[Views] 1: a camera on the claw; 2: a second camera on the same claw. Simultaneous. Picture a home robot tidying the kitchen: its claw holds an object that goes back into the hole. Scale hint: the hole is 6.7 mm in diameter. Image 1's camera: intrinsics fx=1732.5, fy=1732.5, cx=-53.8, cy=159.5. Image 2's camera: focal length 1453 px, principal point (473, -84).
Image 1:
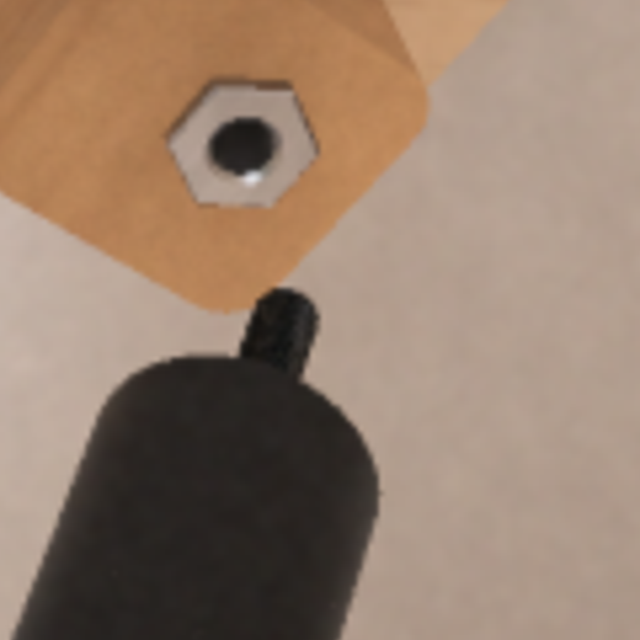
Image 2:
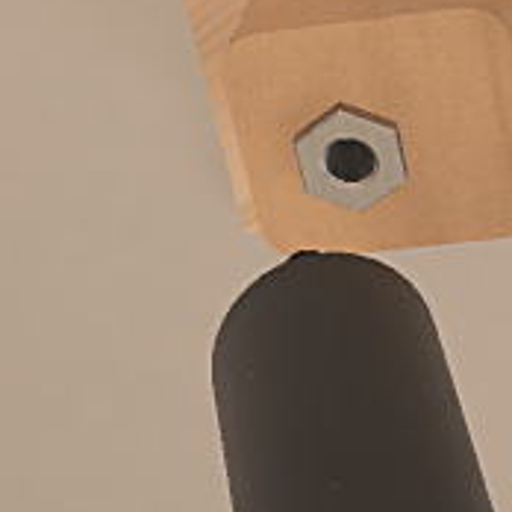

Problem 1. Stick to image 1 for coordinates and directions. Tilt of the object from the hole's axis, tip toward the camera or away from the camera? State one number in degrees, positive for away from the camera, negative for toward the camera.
7
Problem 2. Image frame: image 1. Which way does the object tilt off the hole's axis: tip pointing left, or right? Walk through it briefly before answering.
Tip at (287, 313)
30 mm back along its center line: (214, 526)
If it were straight, that would be at (352, 545)
The difference has a component of 127.9 px left
At about 13.25 px/mm, that's 127.9 / 13.25 = 9.7 mm
Its rear end leans asin(9.7 / 30) = 19° that way, so its tip points right
So: right
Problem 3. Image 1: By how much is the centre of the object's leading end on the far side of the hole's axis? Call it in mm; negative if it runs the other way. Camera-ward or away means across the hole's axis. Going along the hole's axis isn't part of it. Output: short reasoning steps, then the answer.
Image 1: tip at (287, 313), hole at (244, 150)
Image 2: tip at (305, 272), hole at (349, 163)
Let g be the gap along the axis, d the offset away from image 1's camera, and s the offset to the right in image 1
s ≈ -0.3 mm
In image 1 it looks 15.3 mm out along the axis: 0.52 g + 0.85 d = 15.3
In image 2 it looks 13.4 mm out along the axis: 0.54 g - 0.21 d + 0.82 s = 13.4
Solving: g = 26.1 mm, d = 2.1 mm
So: 2.1
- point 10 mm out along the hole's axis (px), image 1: (258, 202)
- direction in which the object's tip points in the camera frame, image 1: [0.35, -0.47, 0.81]
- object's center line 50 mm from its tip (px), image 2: (359, 498)
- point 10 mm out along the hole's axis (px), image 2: (338, 205)
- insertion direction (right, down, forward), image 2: [0.06, -0.37, 0.93]
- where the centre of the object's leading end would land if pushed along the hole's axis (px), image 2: (337, 155)
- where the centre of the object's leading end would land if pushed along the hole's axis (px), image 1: (245, 166)
